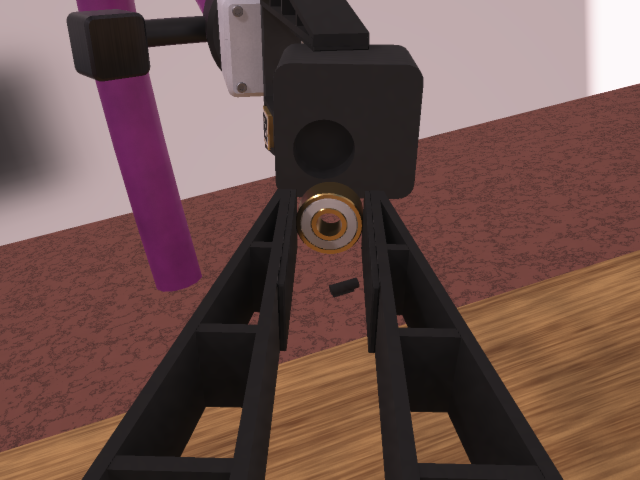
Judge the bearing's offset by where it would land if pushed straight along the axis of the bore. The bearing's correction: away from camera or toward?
Toward the camera.

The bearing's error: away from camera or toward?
Away from the camera.

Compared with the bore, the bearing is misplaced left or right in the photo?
Right

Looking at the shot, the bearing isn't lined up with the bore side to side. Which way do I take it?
Left
